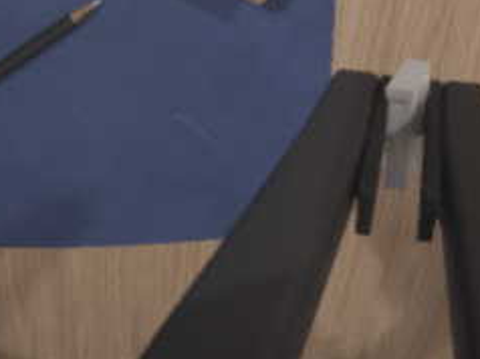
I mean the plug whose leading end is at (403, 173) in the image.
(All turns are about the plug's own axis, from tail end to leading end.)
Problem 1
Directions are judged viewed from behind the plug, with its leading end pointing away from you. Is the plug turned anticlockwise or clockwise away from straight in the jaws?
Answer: clockwise
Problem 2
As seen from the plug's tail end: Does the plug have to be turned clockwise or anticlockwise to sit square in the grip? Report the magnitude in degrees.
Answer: anticlockwise, 10°
